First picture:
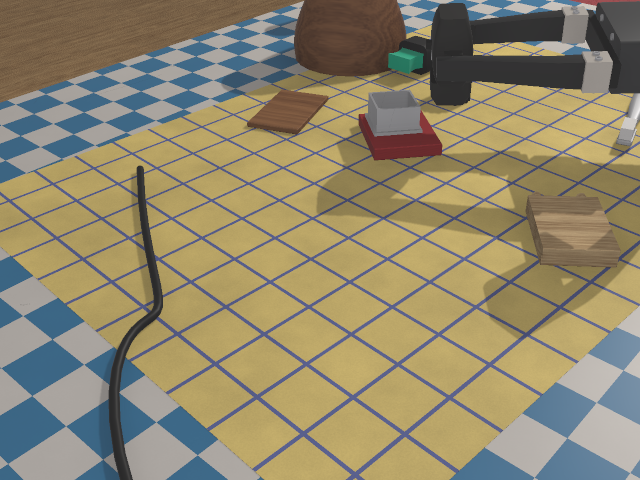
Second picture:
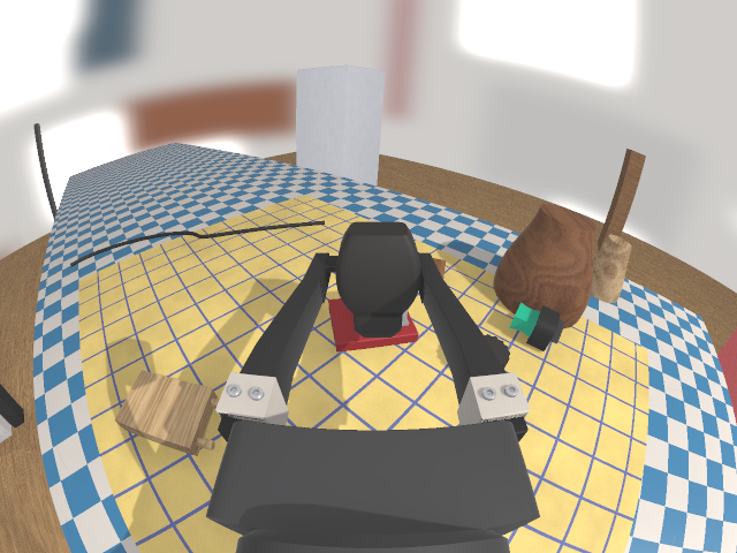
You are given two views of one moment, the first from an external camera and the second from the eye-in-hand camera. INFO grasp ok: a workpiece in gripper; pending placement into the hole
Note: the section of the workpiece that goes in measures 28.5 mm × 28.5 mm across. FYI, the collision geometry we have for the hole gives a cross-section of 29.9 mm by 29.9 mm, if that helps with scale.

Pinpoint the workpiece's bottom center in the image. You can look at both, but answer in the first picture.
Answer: [449, 99]

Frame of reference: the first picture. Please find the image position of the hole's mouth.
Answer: [394, 99]

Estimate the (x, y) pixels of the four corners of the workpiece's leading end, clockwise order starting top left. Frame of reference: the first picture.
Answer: [435, 93], [461, 92], [463, 105], [436, 105]

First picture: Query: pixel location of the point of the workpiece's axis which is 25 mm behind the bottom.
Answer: [450, 68]

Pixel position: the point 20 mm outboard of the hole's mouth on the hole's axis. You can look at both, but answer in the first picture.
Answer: [395, 74]

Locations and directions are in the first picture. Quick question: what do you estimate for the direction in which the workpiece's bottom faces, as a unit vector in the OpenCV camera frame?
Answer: [0.06, 0.80, 0.60]

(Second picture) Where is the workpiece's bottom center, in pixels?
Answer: [377, 326]

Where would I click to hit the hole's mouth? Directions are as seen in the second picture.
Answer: [381, 292]

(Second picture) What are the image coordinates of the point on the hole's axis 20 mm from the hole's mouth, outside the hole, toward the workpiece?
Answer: [384, 270]

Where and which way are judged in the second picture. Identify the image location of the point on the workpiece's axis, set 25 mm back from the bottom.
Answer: [377, 295]

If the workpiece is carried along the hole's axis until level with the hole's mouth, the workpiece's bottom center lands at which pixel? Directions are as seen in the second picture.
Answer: [377, 330]

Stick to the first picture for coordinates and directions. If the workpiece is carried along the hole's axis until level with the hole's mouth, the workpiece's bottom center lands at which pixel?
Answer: [448, 103]

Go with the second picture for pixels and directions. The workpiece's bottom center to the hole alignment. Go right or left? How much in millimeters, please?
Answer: 0.6 mm right

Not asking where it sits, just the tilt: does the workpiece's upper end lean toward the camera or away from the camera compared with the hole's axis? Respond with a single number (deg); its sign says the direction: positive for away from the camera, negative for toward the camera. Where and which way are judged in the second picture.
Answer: +2

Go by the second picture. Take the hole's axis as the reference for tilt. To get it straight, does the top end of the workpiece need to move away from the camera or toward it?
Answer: Toward

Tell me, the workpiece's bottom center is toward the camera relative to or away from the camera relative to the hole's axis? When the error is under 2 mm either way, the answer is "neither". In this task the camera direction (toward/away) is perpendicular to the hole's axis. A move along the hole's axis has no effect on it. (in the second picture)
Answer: toward

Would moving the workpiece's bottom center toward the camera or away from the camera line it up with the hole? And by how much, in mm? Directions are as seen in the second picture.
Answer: 41.3 mm away

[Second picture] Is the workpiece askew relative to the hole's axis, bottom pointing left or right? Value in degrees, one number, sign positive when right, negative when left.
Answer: +4

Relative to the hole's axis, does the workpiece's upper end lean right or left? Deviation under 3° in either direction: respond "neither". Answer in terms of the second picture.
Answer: left

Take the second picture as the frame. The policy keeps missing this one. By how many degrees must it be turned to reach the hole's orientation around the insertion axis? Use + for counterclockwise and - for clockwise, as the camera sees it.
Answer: 13°

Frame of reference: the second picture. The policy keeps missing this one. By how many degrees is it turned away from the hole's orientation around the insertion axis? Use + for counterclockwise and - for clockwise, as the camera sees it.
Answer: -13°
